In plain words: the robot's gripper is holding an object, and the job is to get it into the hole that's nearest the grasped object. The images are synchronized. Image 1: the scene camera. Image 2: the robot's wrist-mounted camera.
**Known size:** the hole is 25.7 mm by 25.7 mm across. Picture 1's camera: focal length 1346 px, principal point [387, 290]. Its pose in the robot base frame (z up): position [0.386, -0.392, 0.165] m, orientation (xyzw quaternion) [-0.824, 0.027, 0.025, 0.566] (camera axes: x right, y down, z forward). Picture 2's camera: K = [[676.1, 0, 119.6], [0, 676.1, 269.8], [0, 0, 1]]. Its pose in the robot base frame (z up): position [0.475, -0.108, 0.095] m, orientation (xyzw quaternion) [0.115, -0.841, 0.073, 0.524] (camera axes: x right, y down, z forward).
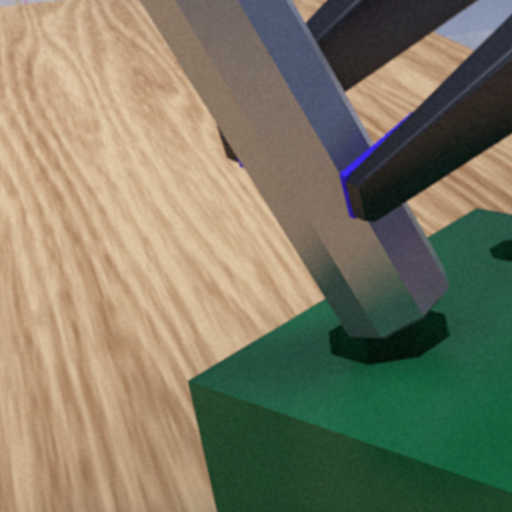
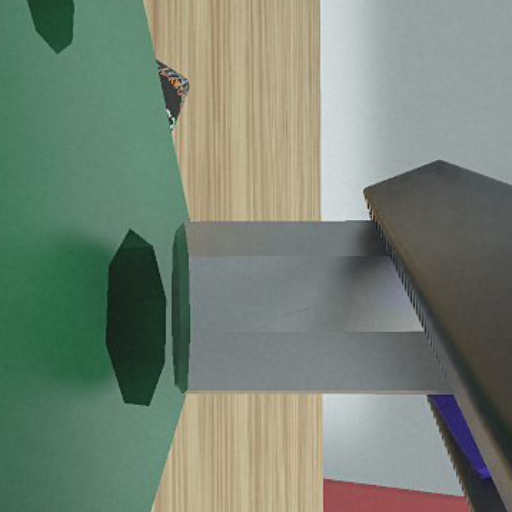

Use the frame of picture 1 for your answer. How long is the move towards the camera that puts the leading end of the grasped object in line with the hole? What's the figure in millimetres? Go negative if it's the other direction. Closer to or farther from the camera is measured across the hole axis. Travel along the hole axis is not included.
-0.7

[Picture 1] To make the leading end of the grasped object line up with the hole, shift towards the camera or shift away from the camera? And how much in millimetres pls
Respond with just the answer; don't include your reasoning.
away, 0.7 mm

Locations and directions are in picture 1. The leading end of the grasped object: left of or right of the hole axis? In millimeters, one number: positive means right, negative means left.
+3.1

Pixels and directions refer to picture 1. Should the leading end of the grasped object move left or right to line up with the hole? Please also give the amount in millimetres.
left, 3.1 mm

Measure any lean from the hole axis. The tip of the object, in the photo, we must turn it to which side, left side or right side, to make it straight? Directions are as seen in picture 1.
left

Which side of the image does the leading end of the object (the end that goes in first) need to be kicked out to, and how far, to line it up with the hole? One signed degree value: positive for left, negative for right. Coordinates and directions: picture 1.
20°

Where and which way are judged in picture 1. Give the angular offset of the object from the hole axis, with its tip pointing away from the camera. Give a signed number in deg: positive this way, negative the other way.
+2

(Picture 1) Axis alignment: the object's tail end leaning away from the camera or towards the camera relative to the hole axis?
towards
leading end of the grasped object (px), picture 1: [399, 305]
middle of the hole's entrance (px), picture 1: [388, 333]
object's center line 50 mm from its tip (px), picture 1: [282, 108]
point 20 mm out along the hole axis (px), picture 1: [376, 248]
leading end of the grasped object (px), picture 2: [175, 309]
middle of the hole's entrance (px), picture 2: [139, 318]
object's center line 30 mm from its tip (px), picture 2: [384, 309]
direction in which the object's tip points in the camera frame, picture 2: [-1.00, 0.00, 0.03]
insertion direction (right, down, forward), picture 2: [-0.93, 0.05, 0.37]
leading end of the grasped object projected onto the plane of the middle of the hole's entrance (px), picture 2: [132, 310]
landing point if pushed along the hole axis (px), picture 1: [403, 332]

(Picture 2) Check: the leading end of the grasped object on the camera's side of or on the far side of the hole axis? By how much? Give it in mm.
camera's side, 2.9 mm
